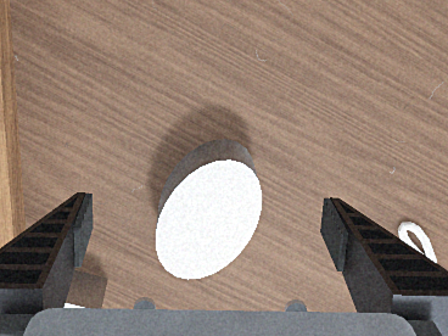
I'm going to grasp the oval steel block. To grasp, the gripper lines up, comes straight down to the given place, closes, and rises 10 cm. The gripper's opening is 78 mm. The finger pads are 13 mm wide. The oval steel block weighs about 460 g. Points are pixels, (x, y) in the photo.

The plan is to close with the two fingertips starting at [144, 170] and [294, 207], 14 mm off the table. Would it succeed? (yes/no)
yes
